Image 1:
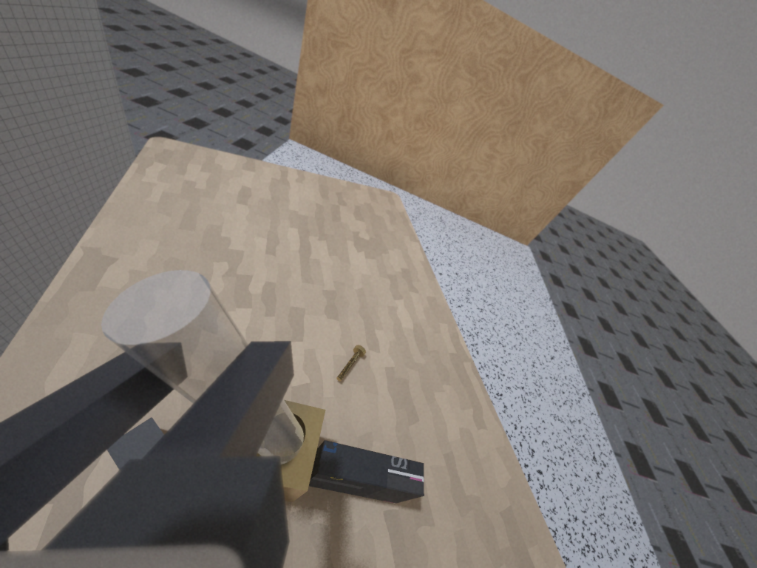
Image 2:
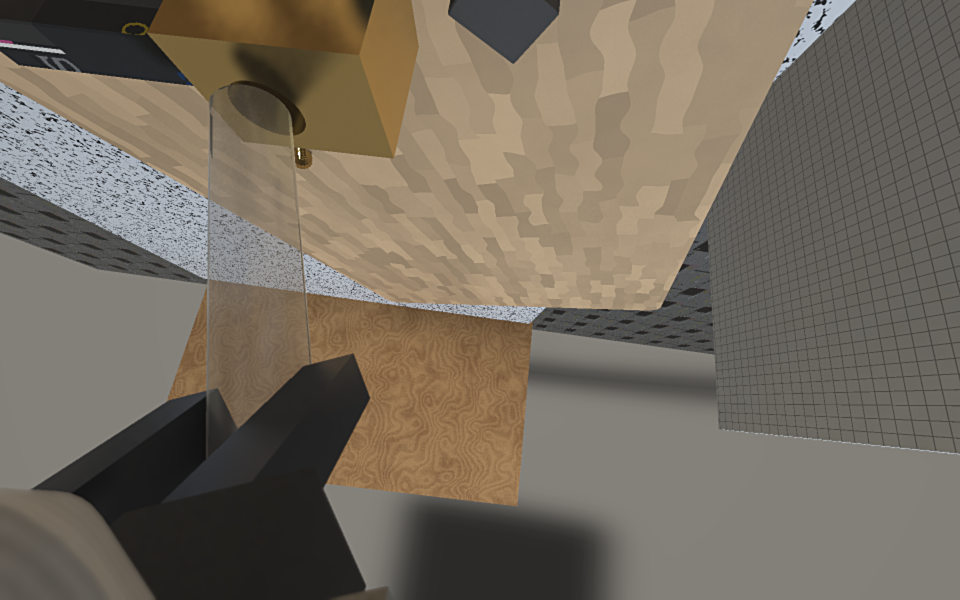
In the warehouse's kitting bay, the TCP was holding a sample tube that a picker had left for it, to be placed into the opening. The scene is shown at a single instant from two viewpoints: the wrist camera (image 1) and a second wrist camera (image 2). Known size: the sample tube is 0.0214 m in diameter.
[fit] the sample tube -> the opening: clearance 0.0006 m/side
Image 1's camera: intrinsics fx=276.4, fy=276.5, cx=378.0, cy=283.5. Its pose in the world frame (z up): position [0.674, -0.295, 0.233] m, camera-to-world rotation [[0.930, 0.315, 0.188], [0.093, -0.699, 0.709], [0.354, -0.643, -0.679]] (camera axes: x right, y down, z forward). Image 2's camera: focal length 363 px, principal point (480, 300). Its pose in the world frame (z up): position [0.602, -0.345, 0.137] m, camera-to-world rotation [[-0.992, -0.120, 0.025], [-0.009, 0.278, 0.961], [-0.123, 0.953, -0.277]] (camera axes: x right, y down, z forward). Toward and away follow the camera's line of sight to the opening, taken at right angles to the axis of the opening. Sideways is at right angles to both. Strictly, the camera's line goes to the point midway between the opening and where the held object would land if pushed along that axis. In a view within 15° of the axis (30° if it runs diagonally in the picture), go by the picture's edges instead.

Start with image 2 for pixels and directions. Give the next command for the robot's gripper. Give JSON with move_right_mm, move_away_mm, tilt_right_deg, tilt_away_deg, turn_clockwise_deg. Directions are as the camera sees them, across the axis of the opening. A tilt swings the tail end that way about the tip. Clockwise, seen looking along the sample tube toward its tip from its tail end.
{"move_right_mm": 3.6, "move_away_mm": 4.1, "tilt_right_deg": -14, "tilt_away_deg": 15, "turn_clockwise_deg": 0}
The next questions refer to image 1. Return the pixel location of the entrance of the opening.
(285, 433)
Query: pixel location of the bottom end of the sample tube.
(283, 441)
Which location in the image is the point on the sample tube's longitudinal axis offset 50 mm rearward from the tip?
(254, 408)
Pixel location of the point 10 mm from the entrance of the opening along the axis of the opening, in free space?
(287, 428)
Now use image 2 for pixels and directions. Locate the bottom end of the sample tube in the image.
(252, 113)
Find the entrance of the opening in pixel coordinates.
(268, 110)
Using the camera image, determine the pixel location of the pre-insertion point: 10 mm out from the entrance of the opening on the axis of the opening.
(259, 136)
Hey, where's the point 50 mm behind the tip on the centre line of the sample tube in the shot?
(258, 259)
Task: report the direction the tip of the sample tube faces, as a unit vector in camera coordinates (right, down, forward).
[-0.22, -0.92, 0.31]
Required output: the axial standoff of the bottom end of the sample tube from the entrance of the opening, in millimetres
6.3 mm
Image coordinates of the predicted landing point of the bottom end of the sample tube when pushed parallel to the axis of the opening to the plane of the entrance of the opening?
(258, 96)
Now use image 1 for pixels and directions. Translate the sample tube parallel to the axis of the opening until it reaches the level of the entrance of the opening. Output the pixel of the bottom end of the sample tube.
(282, 444)
